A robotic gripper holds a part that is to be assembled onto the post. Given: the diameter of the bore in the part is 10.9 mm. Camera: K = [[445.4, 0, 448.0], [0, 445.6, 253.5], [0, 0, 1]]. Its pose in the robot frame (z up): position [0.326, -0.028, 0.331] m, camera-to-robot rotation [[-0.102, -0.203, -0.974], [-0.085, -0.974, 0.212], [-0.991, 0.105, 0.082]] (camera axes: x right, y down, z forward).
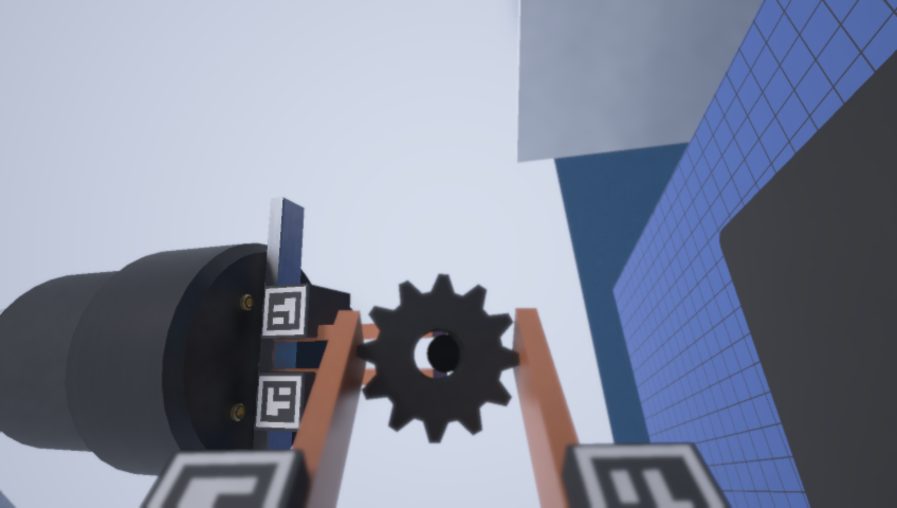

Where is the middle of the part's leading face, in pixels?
(437, 354)

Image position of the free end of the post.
(445, 353)

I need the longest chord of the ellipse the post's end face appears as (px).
39

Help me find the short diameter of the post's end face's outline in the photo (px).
38

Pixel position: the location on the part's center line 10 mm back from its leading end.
(438, 354)

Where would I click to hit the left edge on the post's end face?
(426, 353)

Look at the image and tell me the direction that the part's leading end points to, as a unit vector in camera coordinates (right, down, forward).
[-0.05, 0.21, 0.98]

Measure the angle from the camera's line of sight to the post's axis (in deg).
2

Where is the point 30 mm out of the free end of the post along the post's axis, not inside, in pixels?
(440, 354)

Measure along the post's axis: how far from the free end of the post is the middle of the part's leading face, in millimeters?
Unclear when looking along the axis: roughly 4 to 16 mm. A side view would help.

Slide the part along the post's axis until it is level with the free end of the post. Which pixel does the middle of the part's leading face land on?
(438, 354)

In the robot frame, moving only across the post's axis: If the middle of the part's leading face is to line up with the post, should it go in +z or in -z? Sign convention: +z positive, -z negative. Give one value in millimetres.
-1.7

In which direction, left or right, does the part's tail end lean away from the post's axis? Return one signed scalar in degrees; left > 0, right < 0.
-4

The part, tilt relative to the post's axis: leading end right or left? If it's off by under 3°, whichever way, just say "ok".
left

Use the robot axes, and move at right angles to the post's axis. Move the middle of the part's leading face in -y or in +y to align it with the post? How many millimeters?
0.1 mm +y

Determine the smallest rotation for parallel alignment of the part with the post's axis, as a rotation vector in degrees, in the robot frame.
[0, -4, 0]

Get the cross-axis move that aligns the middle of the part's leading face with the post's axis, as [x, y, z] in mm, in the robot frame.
[-0.1, 0.1, -1.7]
